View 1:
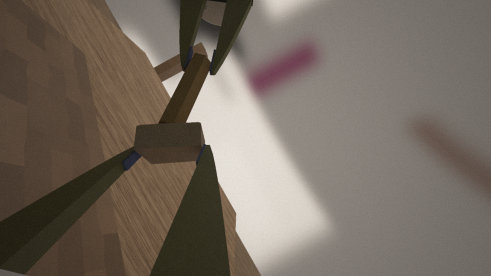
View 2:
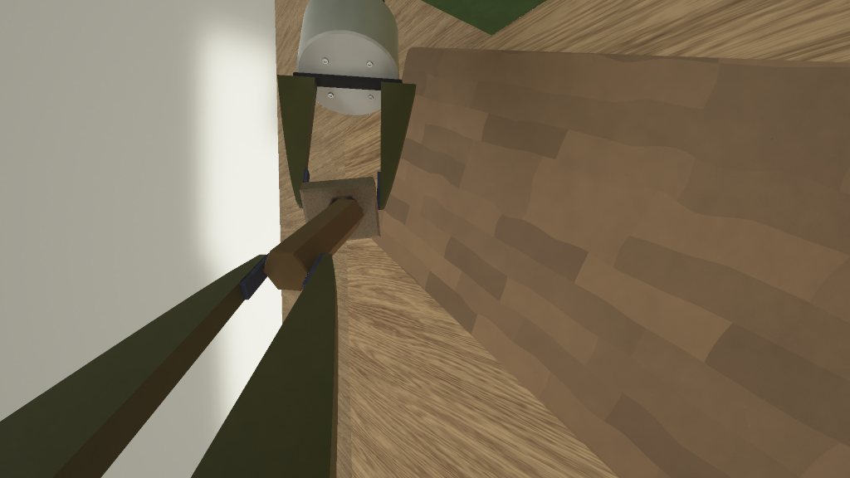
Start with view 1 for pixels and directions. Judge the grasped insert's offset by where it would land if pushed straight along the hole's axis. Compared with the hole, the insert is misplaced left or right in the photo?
Left
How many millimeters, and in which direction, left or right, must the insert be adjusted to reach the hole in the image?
2.3 mm, right
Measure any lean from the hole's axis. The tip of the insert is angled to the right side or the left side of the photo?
It is angled to the left side.
